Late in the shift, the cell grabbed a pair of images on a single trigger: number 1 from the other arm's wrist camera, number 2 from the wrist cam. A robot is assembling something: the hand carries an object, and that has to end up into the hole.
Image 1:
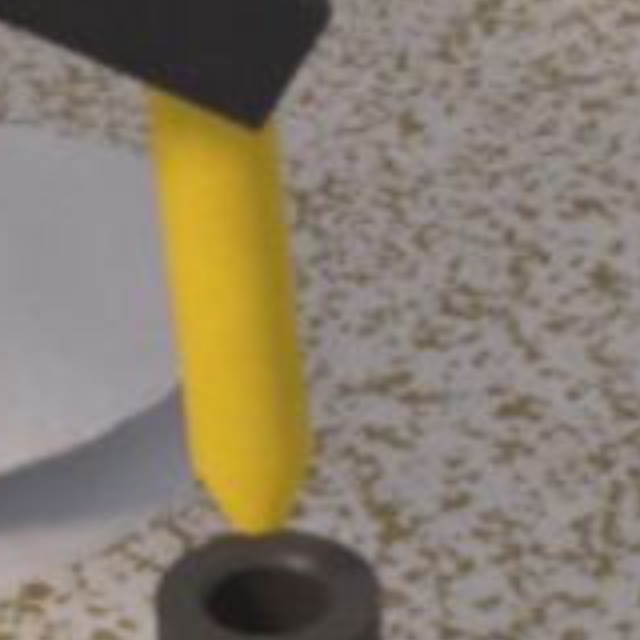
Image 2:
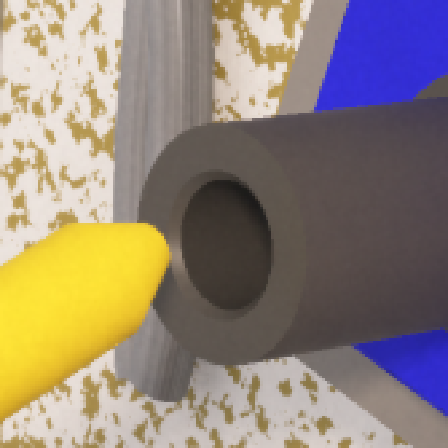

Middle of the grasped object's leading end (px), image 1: [261, 526]
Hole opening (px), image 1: [267, 593]
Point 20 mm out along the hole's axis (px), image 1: [258, 371]
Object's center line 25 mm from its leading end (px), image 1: [221, 195]
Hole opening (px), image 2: [218, 245]
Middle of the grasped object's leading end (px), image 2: [151, 246]
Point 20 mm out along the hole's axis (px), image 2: [2, 277]
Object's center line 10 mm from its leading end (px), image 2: [50, 311]
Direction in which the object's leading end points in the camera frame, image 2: [0.76, -0.49, 0.43]
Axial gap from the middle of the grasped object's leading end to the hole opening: 7 mm
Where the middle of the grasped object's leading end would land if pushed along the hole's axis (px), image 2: [223, 235]
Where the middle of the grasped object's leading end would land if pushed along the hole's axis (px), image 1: [264, 600]
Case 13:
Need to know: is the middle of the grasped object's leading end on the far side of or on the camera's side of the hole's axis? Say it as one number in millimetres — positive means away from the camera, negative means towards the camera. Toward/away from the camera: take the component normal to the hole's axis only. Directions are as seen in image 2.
-1
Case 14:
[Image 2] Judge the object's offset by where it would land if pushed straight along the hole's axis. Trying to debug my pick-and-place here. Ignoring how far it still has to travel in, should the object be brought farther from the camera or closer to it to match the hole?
Farther
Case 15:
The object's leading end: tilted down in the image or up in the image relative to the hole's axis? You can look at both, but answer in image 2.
Up
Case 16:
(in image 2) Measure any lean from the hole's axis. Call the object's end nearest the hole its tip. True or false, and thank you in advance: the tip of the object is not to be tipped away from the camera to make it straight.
False
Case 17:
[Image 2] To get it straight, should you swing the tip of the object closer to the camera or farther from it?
farther
